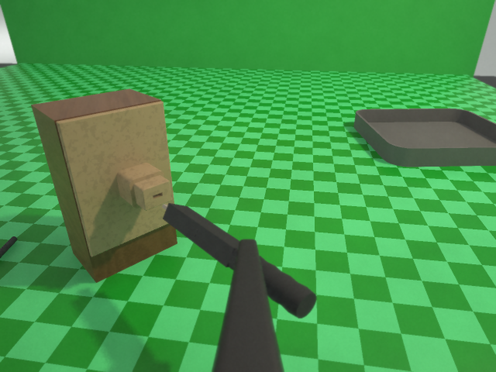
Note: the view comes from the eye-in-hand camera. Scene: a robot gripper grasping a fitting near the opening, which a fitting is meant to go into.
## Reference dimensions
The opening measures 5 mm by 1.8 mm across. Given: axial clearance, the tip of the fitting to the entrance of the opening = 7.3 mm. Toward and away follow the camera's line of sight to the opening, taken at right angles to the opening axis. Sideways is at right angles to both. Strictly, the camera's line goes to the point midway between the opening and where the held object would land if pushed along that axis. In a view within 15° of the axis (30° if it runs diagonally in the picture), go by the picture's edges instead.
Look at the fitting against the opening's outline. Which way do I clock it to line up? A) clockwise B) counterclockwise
B
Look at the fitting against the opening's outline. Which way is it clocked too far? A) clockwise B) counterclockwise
A
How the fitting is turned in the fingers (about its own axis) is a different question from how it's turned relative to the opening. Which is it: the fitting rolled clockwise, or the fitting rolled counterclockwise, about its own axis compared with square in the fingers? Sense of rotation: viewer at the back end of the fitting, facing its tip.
clockwise
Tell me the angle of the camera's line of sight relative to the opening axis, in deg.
38
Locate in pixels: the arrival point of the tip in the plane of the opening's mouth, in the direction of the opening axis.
(158, 200)
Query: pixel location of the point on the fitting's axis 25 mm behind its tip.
(198, 228)
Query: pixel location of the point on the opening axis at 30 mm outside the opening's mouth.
(194, 221)
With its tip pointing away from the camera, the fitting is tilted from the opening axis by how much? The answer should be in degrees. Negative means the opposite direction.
0
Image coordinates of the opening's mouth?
(157, 195)
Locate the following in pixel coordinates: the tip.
(166, 206)
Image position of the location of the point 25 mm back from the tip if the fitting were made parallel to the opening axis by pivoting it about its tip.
(198, 228)
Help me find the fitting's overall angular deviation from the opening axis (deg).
0
